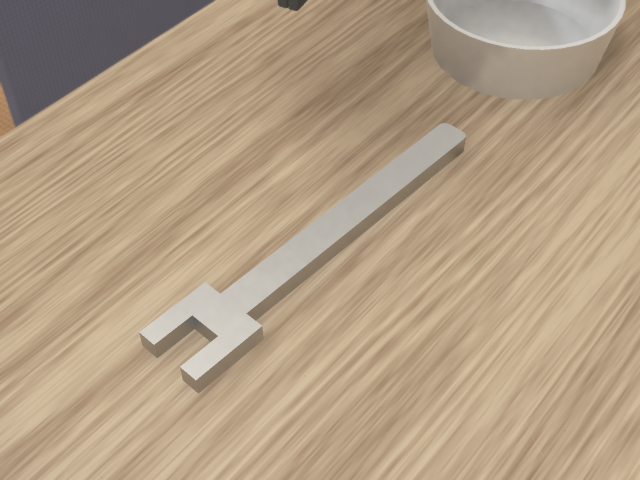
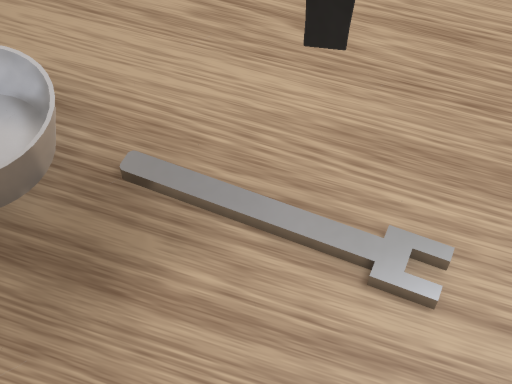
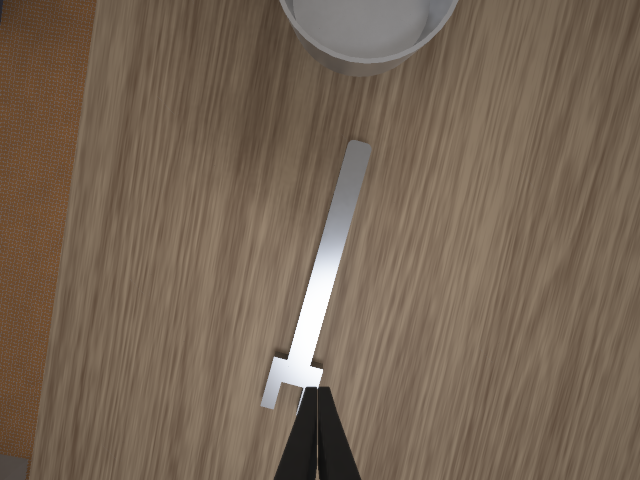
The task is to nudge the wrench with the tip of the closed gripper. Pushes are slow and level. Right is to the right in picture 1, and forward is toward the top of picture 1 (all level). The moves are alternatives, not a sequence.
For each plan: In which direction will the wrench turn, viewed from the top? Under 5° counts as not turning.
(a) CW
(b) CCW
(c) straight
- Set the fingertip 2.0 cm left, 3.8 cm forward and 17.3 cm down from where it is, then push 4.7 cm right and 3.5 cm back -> a
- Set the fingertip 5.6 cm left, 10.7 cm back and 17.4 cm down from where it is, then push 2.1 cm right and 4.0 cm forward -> c
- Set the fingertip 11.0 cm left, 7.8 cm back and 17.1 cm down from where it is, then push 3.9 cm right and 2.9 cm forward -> c
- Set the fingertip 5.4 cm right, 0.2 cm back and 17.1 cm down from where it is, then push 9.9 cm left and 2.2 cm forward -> b
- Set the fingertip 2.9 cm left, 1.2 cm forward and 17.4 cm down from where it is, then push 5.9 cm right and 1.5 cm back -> b
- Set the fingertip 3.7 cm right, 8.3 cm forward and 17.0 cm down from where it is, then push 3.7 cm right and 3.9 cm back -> a
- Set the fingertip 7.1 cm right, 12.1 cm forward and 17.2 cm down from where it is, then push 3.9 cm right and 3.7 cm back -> a
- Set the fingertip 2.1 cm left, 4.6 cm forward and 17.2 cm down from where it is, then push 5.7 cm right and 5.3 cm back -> a
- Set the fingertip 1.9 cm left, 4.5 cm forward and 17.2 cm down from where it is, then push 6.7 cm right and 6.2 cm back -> a
